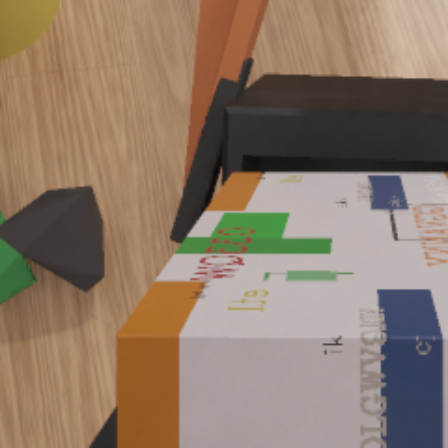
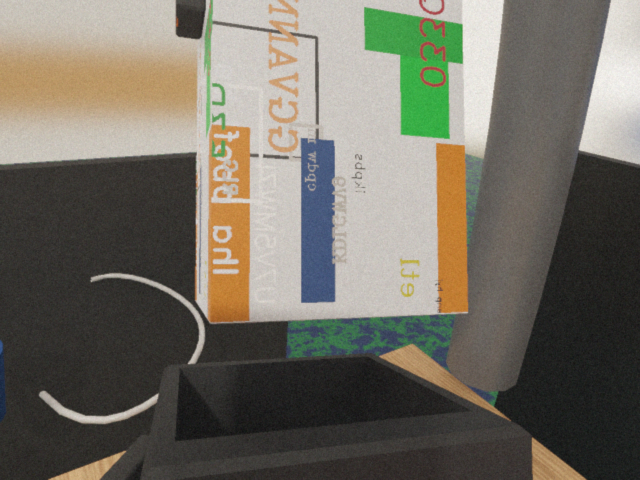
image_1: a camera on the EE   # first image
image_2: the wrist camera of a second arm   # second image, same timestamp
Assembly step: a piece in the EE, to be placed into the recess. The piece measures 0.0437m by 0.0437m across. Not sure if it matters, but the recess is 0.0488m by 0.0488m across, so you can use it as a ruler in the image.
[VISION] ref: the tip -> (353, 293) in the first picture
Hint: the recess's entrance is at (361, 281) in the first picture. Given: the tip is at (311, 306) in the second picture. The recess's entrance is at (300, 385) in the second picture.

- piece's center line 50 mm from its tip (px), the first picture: (353, 428)
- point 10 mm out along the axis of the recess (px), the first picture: (361, 298)
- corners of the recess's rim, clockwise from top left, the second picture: (179, 367), (367, 356), (472, 410), (174, 441)
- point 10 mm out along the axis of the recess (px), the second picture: (300, 337)
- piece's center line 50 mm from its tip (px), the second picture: (310, 65)
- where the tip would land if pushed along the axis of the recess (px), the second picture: (311, 389)
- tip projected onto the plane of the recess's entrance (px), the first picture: (354, 266)

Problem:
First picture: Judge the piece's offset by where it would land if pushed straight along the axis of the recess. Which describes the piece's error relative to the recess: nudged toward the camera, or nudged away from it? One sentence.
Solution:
It's nudged toward the camera.

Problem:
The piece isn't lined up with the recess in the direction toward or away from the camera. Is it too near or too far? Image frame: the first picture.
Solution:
Too near

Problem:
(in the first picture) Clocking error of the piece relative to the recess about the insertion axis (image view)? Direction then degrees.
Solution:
CCW 2 deg

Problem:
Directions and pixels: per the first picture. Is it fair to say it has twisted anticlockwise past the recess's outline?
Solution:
Yes

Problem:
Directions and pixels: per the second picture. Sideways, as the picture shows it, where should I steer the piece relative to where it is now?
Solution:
Further left

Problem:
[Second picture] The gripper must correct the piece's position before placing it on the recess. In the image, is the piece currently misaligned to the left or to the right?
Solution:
To the right
